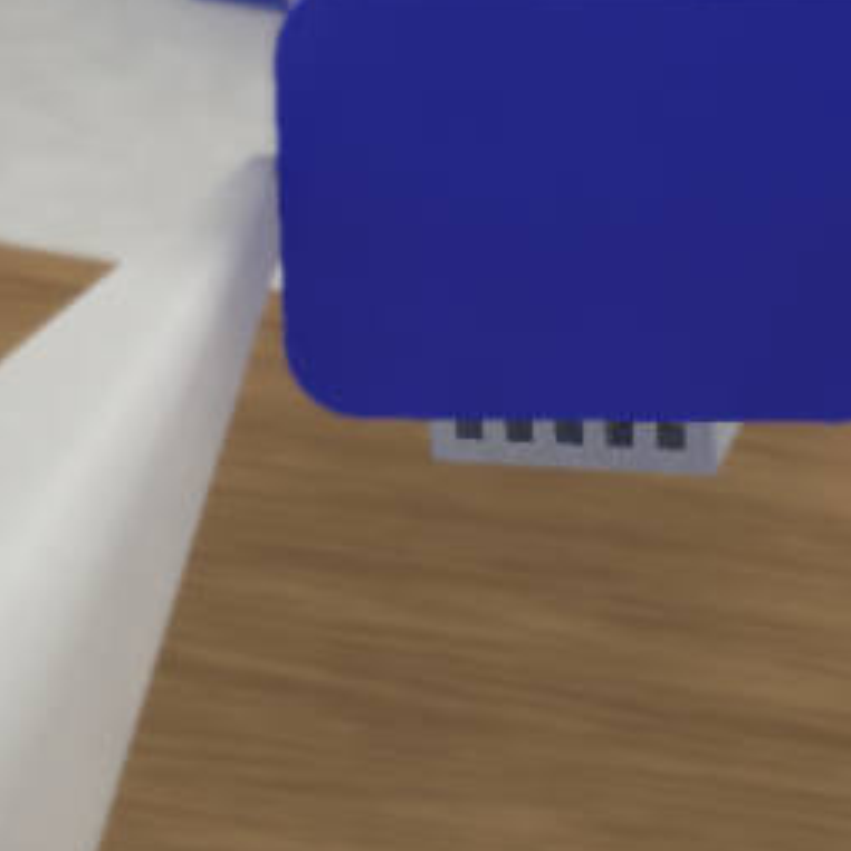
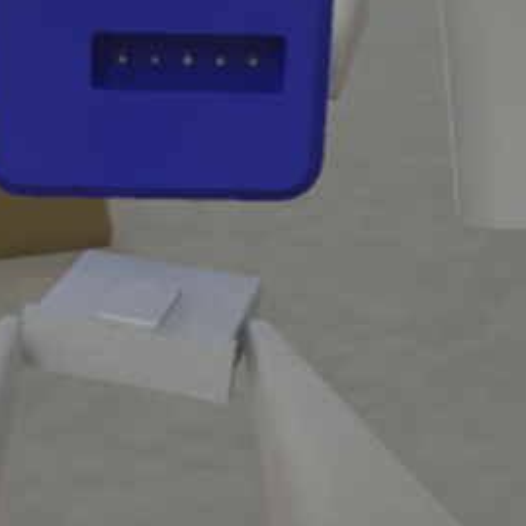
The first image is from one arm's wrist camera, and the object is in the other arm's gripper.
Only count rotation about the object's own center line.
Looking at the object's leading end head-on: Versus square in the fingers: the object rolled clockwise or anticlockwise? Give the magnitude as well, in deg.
Anticlockwise, 4 deg
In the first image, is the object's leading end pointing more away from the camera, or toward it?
Toward
